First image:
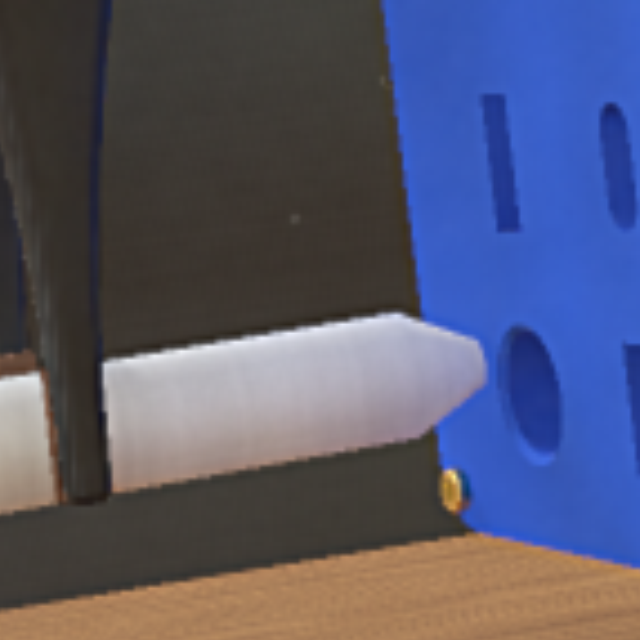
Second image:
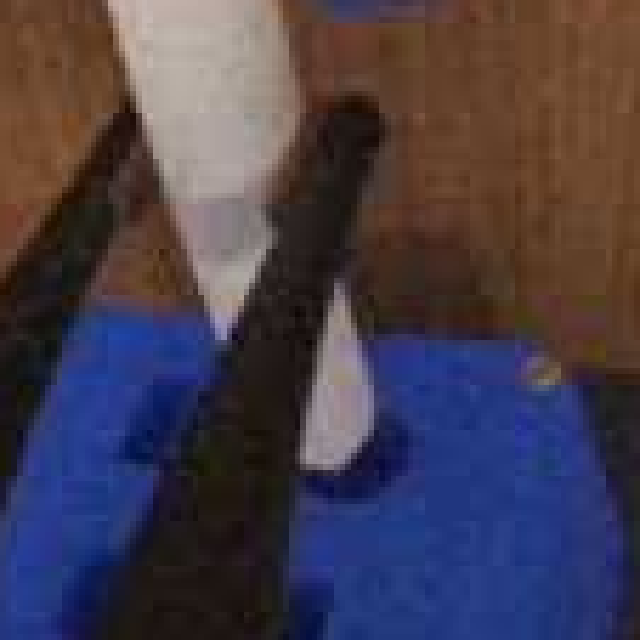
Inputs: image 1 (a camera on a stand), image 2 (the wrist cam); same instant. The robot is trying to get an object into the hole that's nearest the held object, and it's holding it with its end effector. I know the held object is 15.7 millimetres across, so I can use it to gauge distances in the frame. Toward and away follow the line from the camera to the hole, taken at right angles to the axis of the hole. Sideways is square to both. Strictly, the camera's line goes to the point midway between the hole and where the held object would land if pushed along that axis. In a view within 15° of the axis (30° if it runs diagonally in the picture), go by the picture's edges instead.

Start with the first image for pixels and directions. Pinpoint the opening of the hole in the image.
(529, 394)
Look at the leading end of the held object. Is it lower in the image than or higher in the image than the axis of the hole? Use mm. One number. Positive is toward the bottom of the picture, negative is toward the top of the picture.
-5.0
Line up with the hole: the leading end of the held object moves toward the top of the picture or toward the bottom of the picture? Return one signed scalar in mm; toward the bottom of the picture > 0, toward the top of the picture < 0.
5.0
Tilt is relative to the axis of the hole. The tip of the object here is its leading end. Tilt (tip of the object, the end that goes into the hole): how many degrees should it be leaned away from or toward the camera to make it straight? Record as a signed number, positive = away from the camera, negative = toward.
7°
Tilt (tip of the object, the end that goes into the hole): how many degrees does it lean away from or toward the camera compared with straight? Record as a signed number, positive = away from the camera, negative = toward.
-7°
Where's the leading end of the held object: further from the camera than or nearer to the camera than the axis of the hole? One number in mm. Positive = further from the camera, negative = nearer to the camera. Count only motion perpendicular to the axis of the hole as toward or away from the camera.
-0.5
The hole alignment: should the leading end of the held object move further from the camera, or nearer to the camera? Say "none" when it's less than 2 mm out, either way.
none
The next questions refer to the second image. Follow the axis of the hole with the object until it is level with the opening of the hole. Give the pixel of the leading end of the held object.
(344, 478)
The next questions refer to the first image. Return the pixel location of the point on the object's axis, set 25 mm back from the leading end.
(283, 397)
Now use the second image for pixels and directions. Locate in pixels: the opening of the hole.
(352, 446)
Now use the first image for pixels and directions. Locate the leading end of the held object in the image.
(478, 363)
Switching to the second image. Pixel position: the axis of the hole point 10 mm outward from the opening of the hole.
(329, 404)
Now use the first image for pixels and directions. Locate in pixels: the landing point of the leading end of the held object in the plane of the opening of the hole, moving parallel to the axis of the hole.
(523, 355)
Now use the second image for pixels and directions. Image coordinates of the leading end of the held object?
(329, 452)
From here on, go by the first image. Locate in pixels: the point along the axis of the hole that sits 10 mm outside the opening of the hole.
(457, 407)
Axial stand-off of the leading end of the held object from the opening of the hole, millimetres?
6.3 mm
